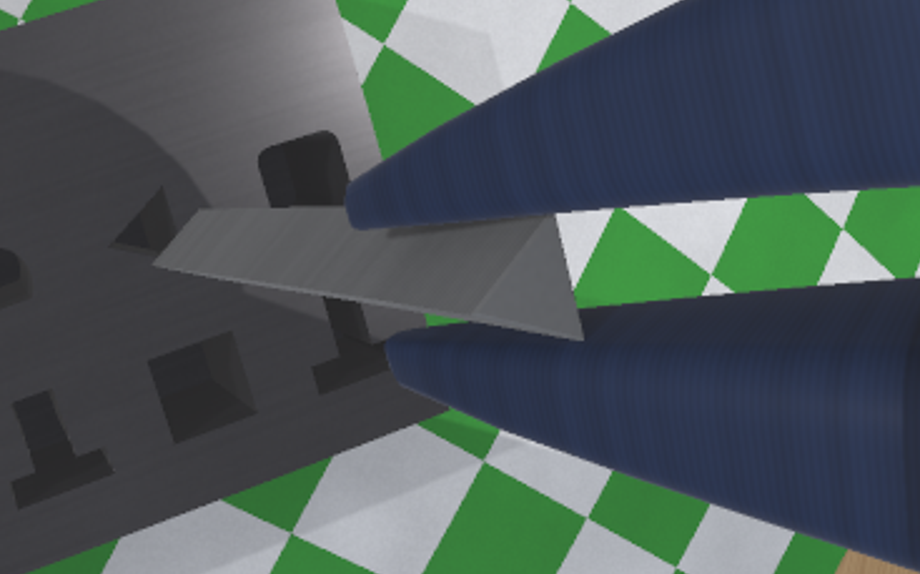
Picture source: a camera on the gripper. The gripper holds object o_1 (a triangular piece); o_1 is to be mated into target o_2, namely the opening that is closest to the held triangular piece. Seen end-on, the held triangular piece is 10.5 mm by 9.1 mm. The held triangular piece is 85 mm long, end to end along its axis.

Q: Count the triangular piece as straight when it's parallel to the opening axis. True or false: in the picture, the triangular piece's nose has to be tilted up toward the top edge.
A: True
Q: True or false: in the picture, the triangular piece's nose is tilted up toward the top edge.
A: False
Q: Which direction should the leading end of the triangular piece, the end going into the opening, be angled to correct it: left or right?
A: right
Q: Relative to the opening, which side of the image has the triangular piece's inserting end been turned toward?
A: Left
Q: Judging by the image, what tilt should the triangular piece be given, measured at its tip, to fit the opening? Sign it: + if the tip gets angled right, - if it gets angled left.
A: 4.9°
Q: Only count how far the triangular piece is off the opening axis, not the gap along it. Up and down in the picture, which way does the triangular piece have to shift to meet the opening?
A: Up
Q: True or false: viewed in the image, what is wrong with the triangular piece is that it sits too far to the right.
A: True
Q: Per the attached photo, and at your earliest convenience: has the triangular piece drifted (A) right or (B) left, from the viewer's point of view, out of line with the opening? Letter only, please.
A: A
